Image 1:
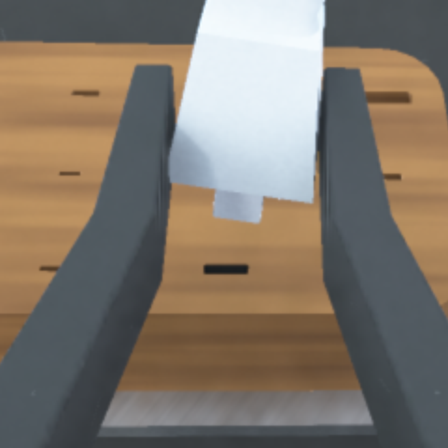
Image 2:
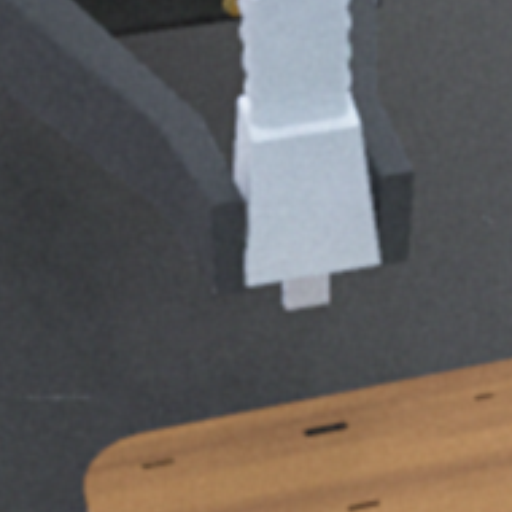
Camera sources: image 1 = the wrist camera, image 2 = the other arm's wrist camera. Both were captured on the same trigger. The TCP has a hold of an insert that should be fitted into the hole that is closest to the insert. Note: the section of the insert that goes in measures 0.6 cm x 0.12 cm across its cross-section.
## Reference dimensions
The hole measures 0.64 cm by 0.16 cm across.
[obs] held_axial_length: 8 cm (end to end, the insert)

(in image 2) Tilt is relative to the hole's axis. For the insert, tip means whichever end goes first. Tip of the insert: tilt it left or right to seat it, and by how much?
Left by 2°

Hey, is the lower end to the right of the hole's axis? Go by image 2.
no

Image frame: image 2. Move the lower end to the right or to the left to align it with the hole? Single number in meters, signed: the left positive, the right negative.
-0.0030

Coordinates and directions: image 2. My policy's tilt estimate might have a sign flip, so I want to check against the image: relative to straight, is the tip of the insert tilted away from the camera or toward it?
The tip is tilted away from the camera.

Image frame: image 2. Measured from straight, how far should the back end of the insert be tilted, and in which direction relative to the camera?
8°, away from the camera

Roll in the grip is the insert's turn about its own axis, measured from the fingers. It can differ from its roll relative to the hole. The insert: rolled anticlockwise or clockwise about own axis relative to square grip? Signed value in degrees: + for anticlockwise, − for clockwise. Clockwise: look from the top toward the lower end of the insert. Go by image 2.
-6

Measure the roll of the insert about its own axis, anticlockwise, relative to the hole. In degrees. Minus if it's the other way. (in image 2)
-6

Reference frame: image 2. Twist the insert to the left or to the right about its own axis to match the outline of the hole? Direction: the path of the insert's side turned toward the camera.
right

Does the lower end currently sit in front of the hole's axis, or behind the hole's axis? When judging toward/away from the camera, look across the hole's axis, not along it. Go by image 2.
behind

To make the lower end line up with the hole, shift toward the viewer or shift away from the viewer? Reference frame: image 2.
toward
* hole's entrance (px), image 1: x=226, y=269
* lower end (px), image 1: x=236, y=216
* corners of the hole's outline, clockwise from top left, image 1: x=203, y=264, x=248, y=264, x=248, y=274, x=203, y=274
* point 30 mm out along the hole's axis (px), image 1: x=224, y=134
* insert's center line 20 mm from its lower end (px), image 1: x=252, y=98
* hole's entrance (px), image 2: x=325, y=429
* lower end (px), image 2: x=307, y=303
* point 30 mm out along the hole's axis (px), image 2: x=330, y=252
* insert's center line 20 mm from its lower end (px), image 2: x=302, y=187
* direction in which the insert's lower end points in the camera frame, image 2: [0.02, 0.56, 0.83]
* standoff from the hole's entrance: 0.0192 m
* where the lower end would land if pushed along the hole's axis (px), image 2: x=305, y=412
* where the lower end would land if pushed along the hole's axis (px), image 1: x=236, y=297

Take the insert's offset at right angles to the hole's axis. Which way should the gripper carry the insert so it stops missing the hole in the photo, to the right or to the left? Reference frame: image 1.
It should carry it to the left.

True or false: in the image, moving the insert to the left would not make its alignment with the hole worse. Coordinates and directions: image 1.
True
